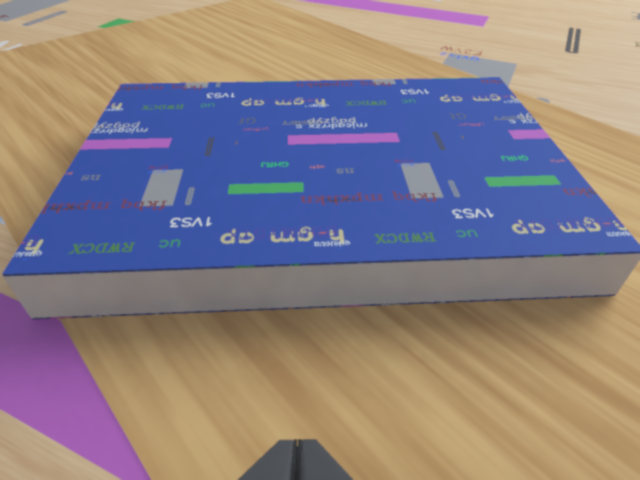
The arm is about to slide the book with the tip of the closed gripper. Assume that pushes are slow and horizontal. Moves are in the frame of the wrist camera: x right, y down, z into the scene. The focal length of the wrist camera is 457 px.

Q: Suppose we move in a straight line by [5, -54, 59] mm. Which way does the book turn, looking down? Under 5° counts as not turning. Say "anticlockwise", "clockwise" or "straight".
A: straight

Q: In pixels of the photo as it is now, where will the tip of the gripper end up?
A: [319, 240]

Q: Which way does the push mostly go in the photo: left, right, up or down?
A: up

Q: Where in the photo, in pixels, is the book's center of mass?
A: [321, 169]
